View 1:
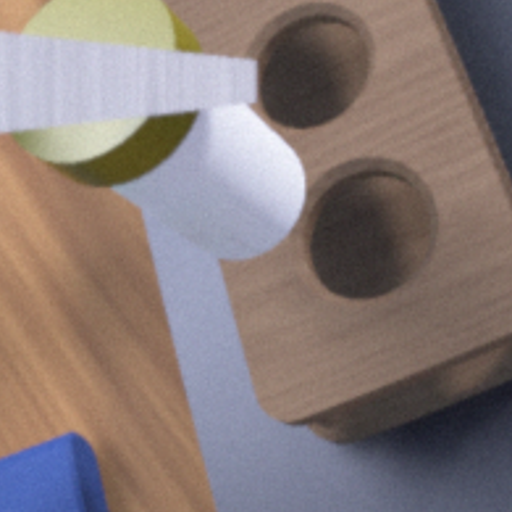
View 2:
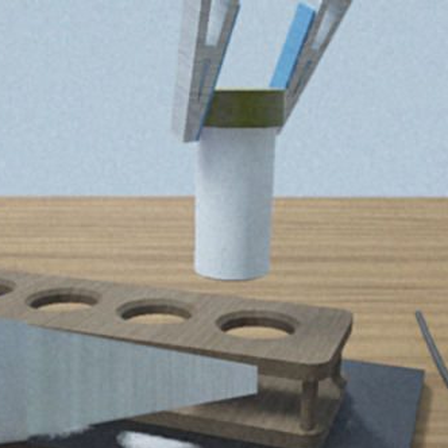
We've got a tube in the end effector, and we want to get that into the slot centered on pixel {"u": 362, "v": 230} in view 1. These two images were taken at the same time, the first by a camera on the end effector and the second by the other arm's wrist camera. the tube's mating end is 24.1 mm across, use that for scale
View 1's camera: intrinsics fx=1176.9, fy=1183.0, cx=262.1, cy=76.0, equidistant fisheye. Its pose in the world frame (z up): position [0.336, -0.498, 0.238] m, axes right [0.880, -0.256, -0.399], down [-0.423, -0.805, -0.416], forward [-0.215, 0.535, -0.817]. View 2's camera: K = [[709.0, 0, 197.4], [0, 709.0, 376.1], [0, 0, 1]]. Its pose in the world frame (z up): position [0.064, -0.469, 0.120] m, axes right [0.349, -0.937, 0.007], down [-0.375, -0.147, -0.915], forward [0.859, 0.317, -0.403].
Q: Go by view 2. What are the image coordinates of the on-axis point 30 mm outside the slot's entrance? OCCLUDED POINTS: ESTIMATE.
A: (261, 238)
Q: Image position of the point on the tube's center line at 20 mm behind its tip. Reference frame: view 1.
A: (195, 157)
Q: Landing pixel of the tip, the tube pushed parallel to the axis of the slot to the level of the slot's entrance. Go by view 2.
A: (230, 334)
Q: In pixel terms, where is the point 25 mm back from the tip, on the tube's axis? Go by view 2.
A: (234, 194)
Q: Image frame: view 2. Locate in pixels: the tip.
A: (232, 272)
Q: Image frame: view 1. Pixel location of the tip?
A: (245, 197)
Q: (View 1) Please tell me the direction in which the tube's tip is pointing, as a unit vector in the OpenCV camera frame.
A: [0.40, 0.42, 0.82]
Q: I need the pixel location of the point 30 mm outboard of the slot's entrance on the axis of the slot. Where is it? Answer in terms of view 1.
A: (304, 176)
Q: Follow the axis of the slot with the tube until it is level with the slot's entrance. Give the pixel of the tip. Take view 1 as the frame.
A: (290, 234)
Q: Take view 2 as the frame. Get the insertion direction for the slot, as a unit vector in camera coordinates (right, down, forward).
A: [-0.01, 0.92, 0.40]
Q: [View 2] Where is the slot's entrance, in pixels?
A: (257, 323)
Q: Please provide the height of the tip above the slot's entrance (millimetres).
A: 21.5
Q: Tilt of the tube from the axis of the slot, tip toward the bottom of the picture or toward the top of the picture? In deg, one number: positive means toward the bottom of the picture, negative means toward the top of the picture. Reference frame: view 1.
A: 0
